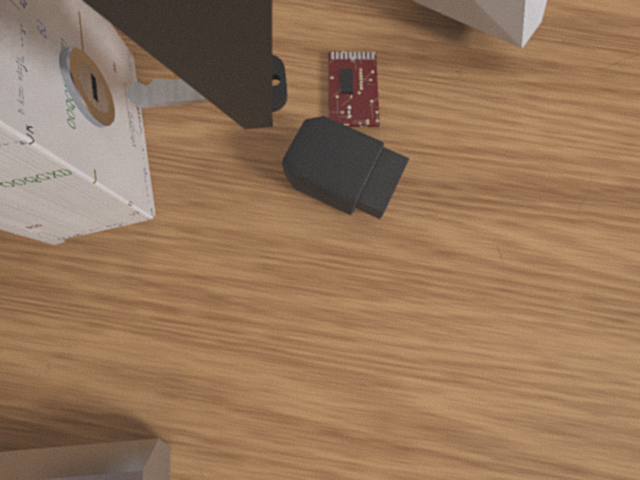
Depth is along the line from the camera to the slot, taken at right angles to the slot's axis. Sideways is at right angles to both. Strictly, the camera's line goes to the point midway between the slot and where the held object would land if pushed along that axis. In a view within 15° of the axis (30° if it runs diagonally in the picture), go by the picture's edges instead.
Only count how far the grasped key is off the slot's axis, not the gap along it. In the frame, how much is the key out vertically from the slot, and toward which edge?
3.6 mm, toward the bottom edge
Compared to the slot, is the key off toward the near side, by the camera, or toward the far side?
Toward the near side, 3.1 mm.
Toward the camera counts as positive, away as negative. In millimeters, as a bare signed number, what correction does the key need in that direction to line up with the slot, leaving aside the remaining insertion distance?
-3.1
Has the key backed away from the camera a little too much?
No
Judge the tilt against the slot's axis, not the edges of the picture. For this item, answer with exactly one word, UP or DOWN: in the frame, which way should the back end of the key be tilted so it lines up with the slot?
UP
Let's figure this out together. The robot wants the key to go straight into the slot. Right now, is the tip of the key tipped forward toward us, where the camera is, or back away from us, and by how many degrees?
Back away from us, 5 degrees.
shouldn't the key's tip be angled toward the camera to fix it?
yes
